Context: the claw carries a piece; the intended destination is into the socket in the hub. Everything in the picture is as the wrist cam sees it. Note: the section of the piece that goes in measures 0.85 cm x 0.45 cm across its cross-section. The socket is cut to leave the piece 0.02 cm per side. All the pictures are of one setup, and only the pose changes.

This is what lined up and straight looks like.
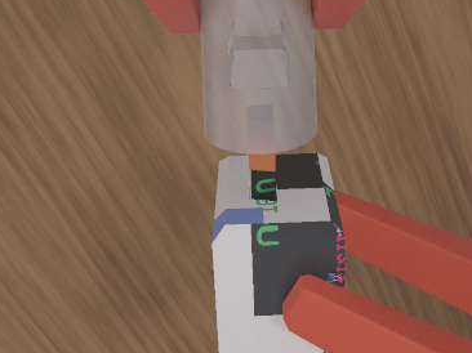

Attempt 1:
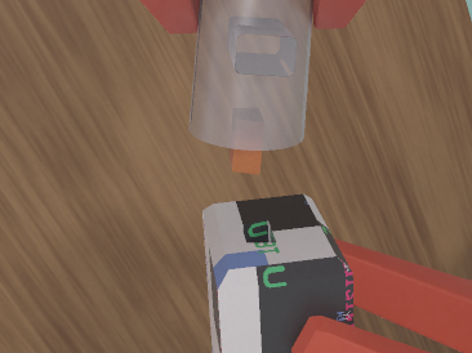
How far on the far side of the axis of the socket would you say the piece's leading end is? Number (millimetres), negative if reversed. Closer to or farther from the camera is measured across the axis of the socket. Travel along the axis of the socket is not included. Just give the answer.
2.3

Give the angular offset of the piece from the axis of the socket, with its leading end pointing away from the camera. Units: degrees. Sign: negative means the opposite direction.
-1

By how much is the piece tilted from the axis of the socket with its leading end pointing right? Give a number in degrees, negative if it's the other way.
-7

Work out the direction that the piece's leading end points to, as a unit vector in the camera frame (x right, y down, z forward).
[-0.09, 0.97, 0.24]

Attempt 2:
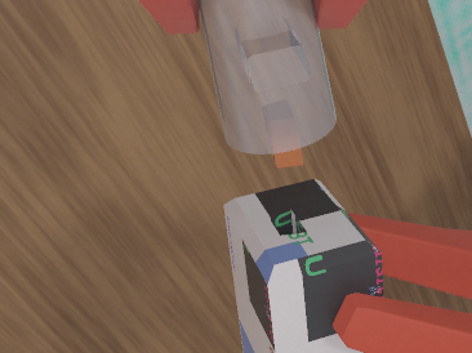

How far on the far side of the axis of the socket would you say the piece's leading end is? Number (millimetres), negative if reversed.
-4.3

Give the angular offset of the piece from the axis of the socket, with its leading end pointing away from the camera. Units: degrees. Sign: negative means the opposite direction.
1

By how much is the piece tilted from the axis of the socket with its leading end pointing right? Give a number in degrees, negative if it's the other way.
5

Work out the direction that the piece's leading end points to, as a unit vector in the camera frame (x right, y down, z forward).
[0.18, 0.91, 0.38]

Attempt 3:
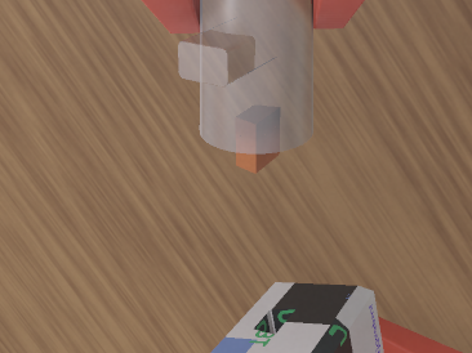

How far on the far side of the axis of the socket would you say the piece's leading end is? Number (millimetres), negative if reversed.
3.9

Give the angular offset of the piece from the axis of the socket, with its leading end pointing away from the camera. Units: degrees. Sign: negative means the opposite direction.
11

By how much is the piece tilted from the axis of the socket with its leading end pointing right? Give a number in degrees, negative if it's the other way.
-10

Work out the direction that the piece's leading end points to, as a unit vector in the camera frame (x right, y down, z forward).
[-0.01, 0.94, 0.34]

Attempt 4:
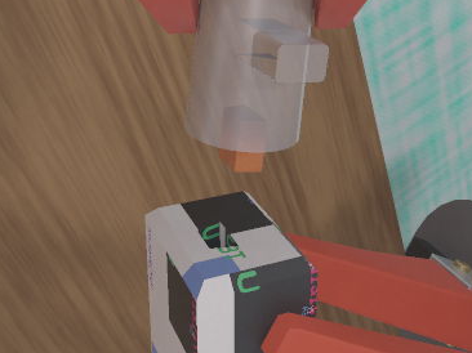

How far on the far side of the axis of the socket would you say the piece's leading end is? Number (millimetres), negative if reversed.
1.8

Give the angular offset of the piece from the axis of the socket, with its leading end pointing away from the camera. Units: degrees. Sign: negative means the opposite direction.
-2

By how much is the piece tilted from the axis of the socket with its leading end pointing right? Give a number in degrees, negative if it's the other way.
-6

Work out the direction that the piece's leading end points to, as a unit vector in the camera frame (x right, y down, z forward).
[-0.12, 0.95, 0.28]
